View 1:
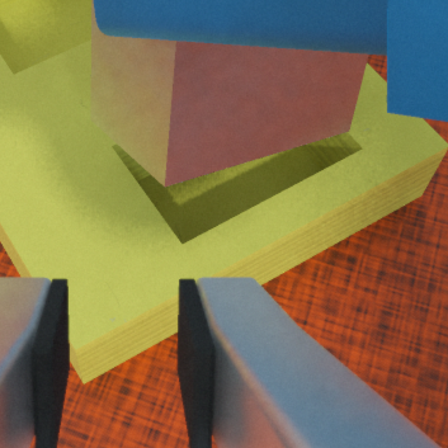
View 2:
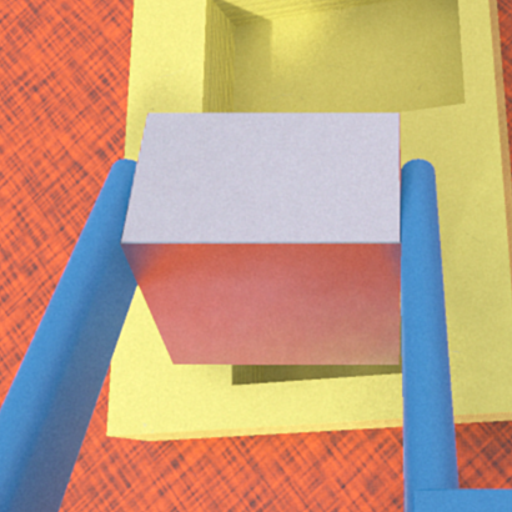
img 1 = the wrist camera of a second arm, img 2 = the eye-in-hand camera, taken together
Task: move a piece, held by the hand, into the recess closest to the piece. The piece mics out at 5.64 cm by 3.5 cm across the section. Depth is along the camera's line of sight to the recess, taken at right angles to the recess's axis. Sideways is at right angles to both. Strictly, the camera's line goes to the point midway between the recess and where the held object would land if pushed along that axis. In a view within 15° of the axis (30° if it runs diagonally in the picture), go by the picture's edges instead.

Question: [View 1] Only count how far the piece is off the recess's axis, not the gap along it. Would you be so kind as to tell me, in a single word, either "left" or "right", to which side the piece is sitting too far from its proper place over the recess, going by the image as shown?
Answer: left

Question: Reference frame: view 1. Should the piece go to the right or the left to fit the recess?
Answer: It should go to the right.

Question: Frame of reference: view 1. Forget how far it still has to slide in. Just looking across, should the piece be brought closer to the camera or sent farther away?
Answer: farther away

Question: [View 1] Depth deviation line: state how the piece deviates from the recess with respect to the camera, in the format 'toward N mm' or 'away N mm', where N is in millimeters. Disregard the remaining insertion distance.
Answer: toward 5 mm

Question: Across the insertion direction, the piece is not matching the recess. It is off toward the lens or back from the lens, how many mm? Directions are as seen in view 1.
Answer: Toward the lens, 5 mm.

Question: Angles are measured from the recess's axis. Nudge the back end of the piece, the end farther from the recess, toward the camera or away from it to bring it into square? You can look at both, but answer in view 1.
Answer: Toward the camera

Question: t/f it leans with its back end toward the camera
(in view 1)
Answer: false

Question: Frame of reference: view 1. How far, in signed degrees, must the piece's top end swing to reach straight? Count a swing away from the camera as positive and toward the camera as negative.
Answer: -23°
